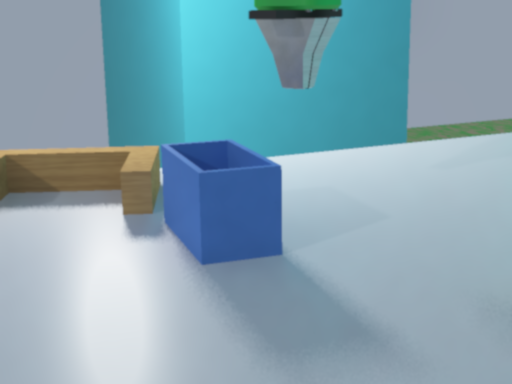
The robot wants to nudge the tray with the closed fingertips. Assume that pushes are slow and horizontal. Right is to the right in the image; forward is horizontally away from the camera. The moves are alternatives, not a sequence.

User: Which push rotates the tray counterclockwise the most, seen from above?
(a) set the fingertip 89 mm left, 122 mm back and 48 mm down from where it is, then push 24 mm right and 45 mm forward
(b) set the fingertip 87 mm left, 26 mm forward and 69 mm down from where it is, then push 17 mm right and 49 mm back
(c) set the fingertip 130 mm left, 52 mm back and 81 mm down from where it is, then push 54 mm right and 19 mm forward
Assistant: (a)

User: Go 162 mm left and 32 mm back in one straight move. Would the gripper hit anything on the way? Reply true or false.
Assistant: false

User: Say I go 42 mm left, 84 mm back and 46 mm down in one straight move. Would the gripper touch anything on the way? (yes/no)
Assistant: yes
